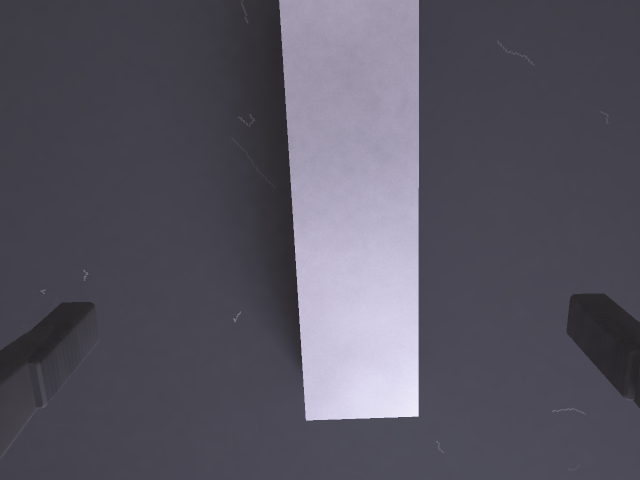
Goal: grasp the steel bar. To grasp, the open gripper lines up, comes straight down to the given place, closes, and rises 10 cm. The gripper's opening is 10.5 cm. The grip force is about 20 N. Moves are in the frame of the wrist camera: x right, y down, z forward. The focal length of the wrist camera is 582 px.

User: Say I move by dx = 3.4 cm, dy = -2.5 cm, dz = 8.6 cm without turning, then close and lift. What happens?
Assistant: It's held firmly, and lifts cleanly.

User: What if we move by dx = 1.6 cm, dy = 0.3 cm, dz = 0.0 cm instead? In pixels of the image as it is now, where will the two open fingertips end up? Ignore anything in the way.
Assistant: (168, 336) and (638, 328)

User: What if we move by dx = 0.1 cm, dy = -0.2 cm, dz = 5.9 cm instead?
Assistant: (171, 290) and (493, 285)
